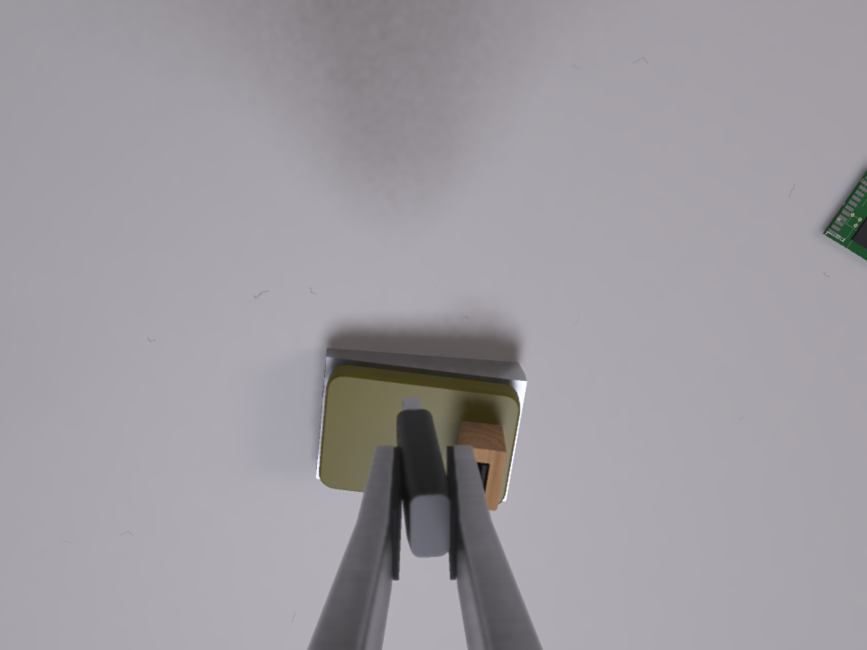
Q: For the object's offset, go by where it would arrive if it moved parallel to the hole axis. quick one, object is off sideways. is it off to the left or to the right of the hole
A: to the left
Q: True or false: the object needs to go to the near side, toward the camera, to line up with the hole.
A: False
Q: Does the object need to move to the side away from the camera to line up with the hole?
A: Yes
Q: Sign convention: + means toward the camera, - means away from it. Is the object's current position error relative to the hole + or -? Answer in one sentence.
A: The error is +.
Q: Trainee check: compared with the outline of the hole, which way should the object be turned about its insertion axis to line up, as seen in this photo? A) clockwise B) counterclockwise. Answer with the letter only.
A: A
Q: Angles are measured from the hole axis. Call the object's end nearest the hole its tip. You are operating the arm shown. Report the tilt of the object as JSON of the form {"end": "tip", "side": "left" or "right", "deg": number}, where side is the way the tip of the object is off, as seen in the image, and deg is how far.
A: {"end": "tip", "side": "left", "deg": 7}
